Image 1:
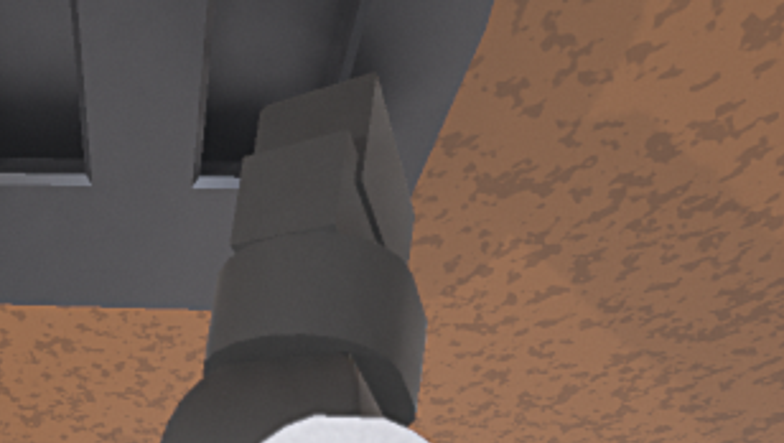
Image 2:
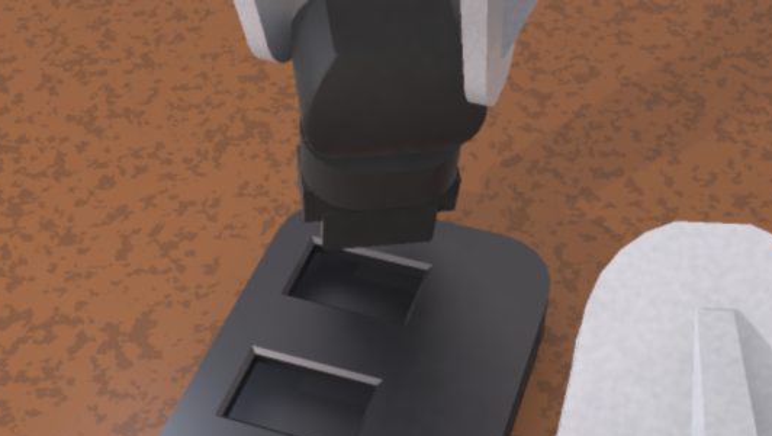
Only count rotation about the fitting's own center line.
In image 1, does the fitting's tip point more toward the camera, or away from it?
away
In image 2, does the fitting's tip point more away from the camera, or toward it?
away
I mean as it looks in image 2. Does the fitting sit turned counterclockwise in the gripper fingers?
yes
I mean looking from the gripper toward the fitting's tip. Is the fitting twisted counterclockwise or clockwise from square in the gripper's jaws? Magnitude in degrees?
28° counterclockwise
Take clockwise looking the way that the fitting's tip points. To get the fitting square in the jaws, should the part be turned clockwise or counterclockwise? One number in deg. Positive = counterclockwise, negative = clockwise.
-28
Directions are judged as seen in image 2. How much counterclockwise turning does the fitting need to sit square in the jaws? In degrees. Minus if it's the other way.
-28
